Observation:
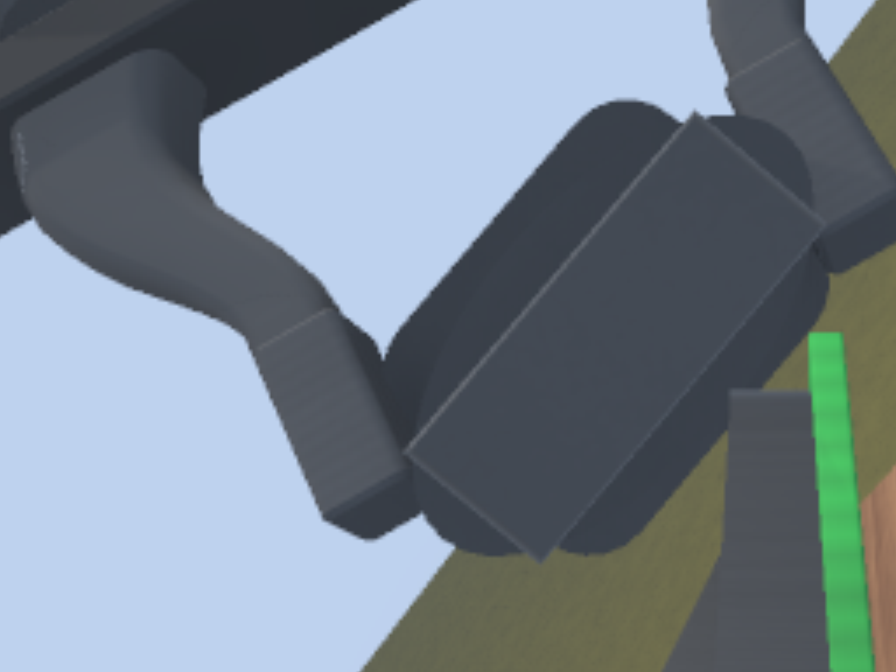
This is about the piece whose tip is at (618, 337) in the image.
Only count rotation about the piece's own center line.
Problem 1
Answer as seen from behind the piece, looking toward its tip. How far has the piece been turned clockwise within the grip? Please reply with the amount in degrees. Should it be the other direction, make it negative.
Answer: 20

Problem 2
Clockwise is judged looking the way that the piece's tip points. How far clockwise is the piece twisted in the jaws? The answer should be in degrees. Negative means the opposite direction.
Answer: 20

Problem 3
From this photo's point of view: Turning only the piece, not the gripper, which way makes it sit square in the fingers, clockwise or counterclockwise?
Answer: clockwise
